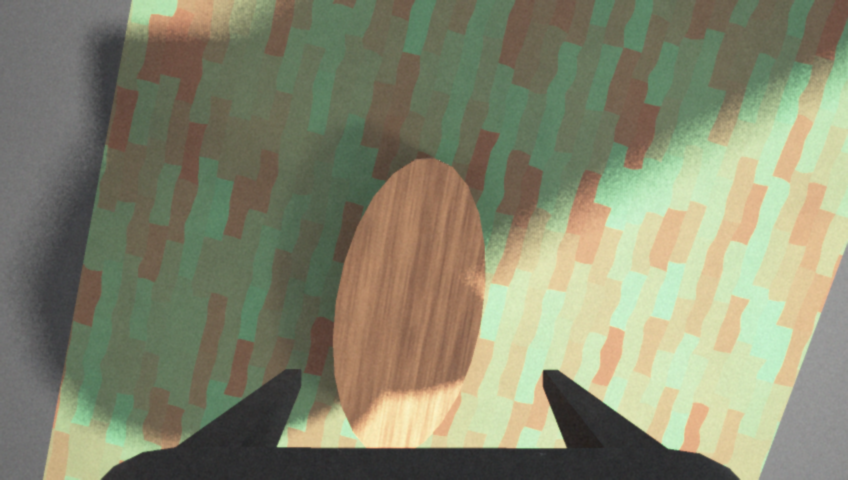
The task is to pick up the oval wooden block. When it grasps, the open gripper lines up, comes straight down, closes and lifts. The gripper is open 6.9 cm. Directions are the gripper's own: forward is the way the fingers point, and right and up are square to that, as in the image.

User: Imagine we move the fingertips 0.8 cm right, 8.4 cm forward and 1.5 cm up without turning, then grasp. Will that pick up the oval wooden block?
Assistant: No.

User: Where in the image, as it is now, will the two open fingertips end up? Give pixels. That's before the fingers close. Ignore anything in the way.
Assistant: (359, 267) and (523, 267)

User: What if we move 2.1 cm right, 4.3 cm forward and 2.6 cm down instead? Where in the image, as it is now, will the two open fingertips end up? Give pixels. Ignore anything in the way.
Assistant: (384, 401) and (574, 401)

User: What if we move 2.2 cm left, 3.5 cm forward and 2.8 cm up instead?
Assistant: (253, 257) and (458, 258)

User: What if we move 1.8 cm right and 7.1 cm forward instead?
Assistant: (382, 311) and (553, 311)

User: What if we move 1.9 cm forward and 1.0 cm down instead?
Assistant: (314, 382) and (529, 383)
